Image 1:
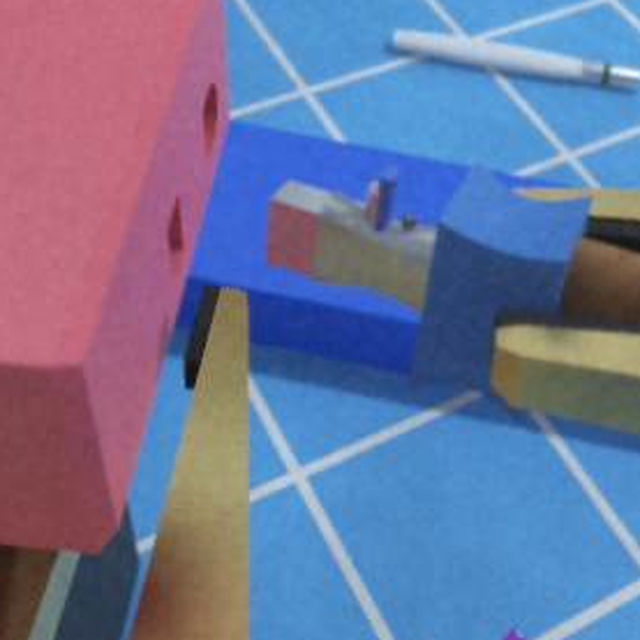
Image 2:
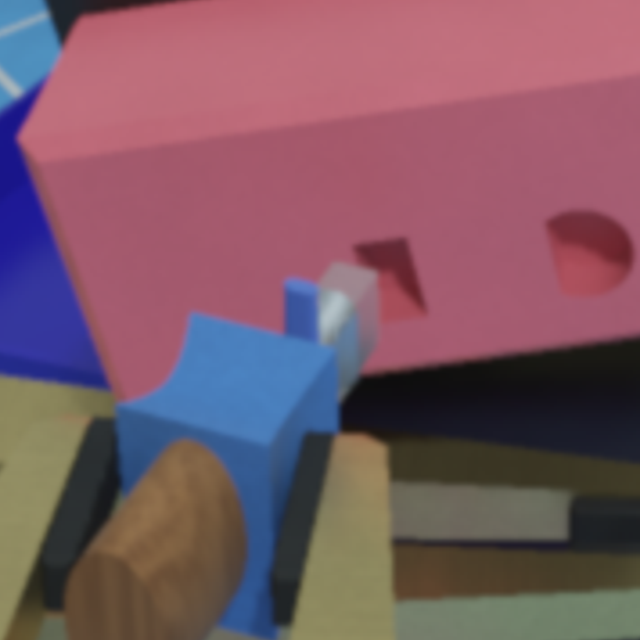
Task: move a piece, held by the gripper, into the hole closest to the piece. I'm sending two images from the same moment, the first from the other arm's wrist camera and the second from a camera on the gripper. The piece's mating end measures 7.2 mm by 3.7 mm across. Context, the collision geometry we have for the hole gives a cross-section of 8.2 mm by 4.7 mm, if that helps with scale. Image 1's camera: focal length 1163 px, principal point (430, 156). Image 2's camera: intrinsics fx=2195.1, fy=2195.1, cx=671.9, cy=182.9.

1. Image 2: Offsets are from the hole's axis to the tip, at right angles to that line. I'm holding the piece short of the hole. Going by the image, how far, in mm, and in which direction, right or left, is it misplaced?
2.3 mm, left

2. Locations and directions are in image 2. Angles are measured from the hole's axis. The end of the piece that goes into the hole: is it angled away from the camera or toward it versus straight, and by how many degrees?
Toward the camera, 6°

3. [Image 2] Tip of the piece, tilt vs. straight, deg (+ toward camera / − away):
6°

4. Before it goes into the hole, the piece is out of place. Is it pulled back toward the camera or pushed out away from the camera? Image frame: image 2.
Pulled back

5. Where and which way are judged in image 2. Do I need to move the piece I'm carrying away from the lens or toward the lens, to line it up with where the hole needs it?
I need to move it away from the lens.

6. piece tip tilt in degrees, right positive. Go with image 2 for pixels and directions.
16

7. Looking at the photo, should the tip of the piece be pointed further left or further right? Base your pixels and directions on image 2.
It should be pointed further left.

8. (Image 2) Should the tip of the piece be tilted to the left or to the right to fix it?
The tip should be tilted to the left.

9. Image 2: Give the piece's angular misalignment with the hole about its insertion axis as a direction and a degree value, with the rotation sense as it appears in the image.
clockwise 14 deg

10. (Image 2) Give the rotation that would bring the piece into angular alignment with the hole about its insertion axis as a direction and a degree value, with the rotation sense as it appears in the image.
anticlockwise 14 deg
